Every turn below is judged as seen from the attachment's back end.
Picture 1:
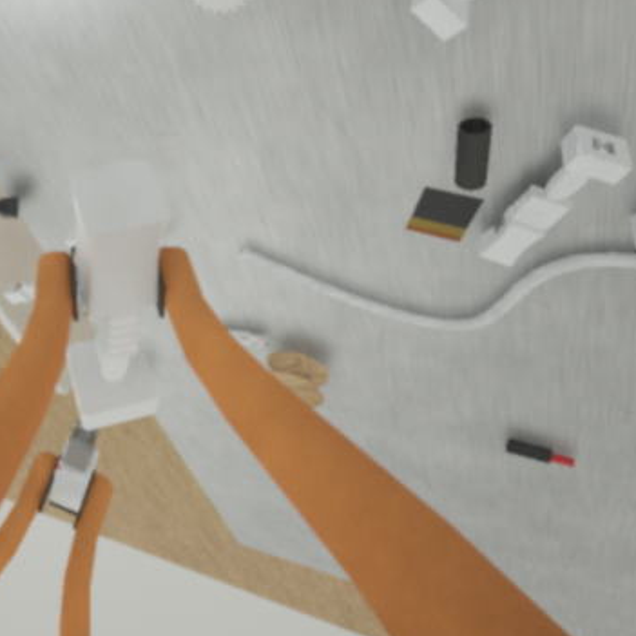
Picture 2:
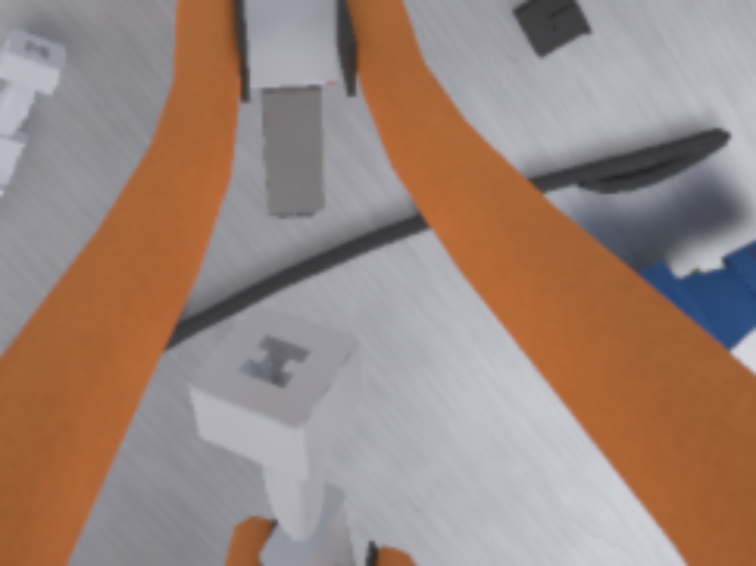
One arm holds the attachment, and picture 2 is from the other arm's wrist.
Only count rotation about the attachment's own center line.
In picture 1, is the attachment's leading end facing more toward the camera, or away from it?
Away

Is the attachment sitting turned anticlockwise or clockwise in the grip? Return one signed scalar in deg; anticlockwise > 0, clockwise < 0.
12

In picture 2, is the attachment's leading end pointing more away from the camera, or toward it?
Toward
